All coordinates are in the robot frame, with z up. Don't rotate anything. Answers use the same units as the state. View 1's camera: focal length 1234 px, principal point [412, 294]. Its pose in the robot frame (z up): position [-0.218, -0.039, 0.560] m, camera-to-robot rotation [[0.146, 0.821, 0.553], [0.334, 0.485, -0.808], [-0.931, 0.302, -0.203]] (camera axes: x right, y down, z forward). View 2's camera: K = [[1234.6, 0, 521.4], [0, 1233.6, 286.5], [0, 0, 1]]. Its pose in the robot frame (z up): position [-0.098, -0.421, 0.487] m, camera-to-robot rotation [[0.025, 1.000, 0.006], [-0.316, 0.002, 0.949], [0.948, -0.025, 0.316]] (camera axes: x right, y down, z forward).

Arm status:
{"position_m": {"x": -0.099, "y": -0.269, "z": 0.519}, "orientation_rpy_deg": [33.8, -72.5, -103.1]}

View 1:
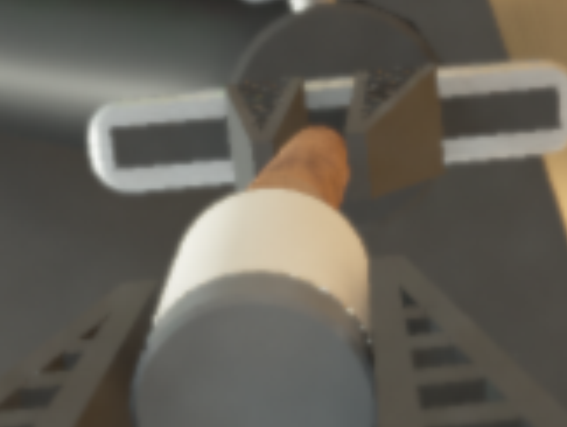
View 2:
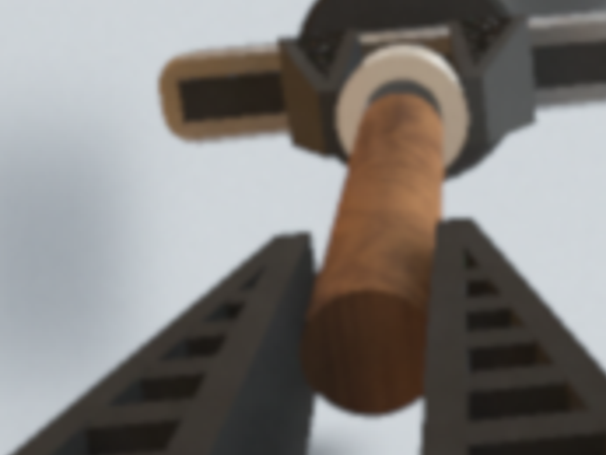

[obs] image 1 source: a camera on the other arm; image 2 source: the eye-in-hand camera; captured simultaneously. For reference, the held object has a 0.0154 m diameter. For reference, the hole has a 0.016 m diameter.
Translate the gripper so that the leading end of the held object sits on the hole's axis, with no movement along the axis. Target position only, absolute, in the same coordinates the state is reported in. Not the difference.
{"x": -0.099, "y": -0.269, "z": 0.519}
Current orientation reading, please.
[33.8, -72.5, -103.1]
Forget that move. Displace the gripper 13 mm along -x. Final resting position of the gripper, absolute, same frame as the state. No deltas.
{"x": -0.112, "y": -0.269, "z": 0.519}
